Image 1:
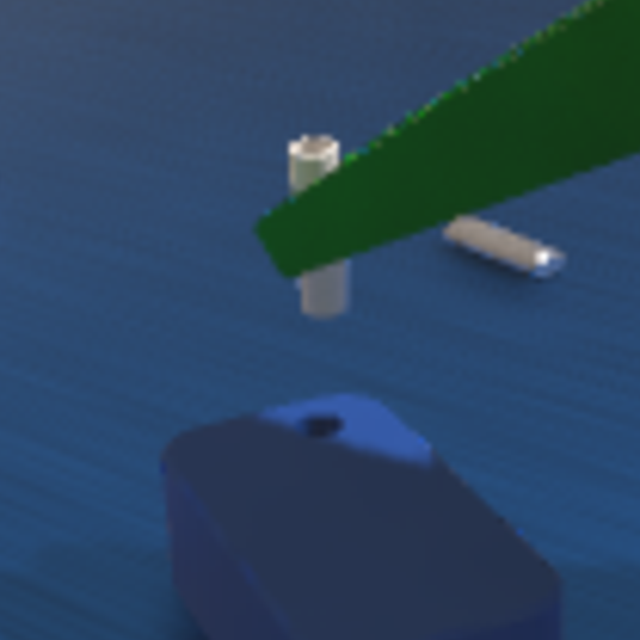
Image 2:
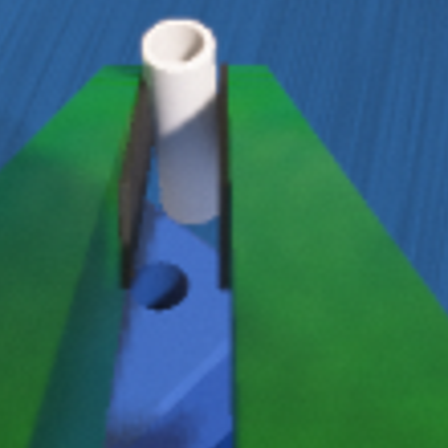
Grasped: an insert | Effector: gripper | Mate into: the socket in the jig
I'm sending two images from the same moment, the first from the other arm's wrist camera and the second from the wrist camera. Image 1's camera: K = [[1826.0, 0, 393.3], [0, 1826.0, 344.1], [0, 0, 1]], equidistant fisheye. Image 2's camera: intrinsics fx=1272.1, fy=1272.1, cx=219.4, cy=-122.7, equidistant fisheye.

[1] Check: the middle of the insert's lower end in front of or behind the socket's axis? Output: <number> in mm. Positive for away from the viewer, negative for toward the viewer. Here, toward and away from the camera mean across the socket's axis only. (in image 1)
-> 4.0
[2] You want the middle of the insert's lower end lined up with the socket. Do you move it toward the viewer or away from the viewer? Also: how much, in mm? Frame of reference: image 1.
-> Toward, 4.0 mm
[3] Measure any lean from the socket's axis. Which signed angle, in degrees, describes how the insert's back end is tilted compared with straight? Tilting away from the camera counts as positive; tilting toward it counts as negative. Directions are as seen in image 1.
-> -2°
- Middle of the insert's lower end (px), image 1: [325, 305]
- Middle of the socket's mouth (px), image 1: [319, 425]
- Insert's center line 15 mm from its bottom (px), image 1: [317, 211]
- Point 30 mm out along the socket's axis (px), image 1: [309, 235]
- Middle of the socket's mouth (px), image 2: [159, 285]
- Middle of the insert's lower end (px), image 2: [193, 199]
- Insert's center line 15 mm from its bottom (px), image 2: [184, 110]
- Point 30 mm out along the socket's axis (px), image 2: [149, 127]
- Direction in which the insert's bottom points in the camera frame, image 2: [0.05, 0.79, 0.62]
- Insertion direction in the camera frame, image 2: [0.00, 0.78, 0.62]
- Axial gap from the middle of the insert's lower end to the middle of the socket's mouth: 17.4 mm
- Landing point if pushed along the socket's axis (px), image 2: [195, 284]
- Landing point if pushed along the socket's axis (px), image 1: [331, 412]
